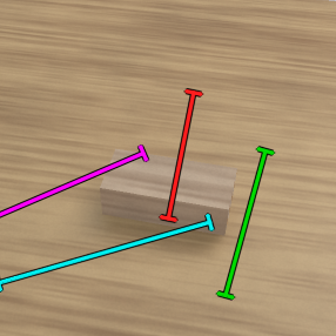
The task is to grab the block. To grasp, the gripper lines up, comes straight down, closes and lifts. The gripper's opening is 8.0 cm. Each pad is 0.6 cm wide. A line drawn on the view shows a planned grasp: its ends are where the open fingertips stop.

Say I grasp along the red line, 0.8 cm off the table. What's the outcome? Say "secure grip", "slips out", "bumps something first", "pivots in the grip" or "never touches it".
secure grip
